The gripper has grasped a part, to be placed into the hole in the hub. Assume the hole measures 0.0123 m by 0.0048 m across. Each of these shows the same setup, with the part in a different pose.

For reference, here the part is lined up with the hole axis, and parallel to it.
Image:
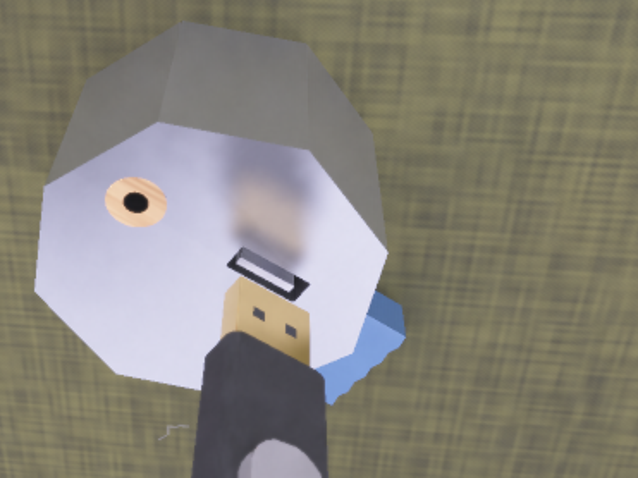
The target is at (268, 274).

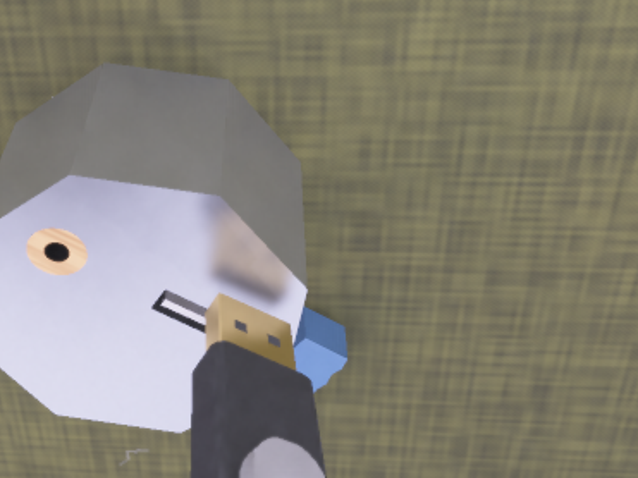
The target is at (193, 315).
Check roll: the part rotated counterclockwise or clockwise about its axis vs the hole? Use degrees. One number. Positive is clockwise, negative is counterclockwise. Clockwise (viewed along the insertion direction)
-2
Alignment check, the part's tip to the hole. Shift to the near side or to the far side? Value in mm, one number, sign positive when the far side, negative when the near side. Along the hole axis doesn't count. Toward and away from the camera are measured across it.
3.6
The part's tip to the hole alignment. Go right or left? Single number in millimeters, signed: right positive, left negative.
-8.1
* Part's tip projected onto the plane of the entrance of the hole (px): (248, 302)
